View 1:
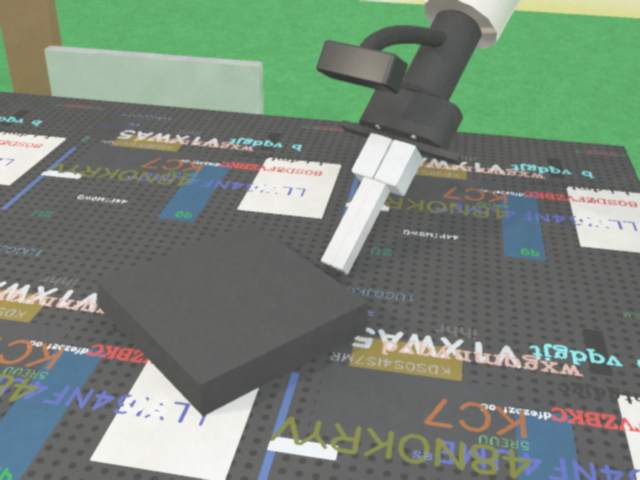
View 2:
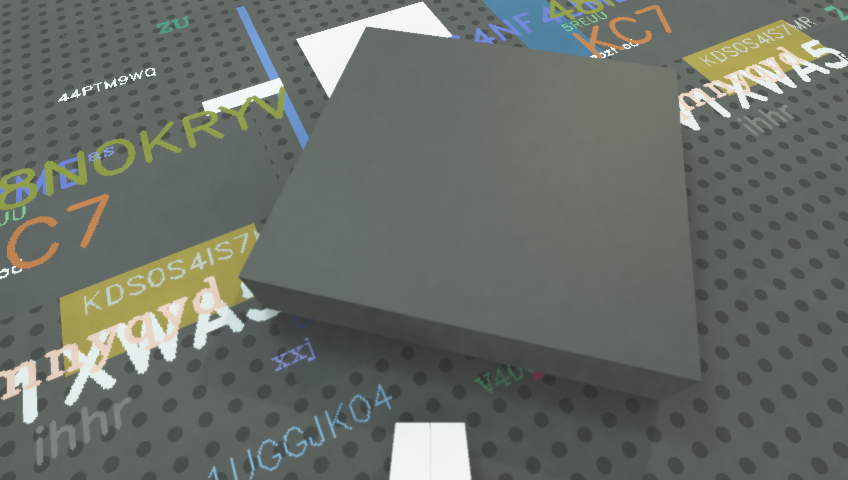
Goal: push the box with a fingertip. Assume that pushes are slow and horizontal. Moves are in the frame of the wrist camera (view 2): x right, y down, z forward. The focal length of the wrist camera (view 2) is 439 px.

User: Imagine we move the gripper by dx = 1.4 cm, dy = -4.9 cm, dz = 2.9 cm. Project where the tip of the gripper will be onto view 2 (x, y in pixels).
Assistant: [467, 270]

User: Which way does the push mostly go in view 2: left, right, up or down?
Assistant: up

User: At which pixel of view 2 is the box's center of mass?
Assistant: [486, 179]

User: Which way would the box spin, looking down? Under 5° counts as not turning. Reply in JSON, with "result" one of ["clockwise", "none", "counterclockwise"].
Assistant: {"result": "none"}

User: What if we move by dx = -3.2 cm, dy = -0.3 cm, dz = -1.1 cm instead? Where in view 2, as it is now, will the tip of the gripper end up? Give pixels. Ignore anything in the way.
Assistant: [317, 444]
